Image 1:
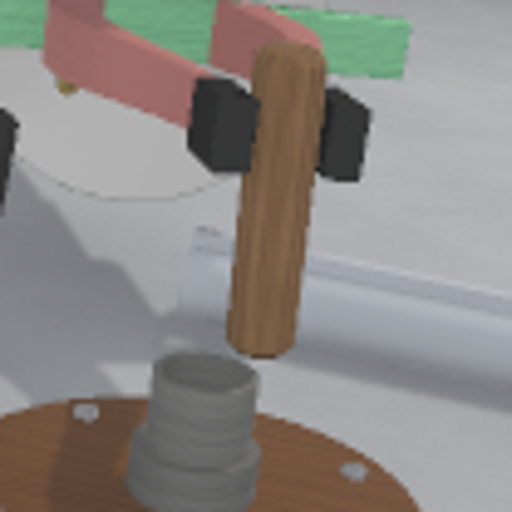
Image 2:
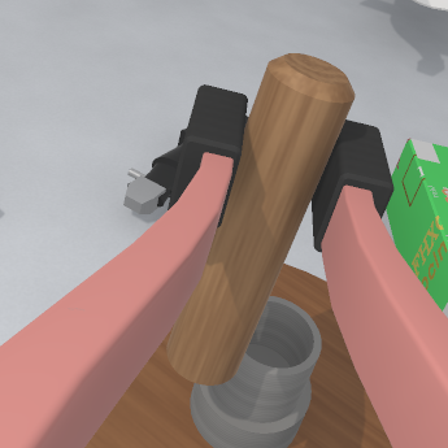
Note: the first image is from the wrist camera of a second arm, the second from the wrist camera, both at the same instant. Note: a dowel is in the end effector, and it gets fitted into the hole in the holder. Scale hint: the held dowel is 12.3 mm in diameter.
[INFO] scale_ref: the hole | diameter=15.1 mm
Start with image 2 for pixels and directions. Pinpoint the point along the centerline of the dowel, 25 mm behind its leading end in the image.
(247, 242)
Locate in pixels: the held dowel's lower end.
(200, 361)
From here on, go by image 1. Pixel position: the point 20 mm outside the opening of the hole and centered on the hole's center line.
(222, 258)
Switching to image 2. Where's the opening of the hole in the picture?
(273, 332)
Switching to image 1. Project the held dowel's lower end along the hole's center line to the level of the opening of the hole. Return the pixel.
(258, 351)
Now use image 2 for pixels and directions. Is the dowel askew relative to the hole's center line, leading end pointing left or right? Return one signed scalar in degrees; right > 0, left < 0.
-3
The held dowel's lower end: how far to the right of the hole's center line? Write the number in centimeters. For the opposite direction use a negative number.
-1.02
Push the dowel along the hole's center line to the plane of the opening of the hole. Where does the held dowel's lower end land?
(199, 364)
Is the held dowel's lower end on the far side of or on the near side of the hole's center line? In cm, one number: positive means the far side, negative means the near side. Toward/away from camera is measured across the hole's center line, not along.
-1.19
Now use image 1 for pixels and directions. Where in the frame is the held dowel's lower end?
(259, 347)
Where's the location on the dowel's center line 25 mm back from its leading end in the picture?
(273, 215)
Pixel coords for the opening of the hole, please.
(206, 372)
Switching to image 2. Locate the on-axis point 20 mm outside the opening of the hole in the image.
(305, 250)
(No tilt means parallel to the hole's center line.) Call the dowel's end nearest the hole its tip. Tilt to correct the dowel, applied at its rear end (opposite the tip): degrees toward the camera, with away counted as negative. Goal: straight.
5°
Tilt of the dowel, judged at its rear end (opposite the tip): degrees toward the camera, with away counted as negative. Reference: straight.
-5°
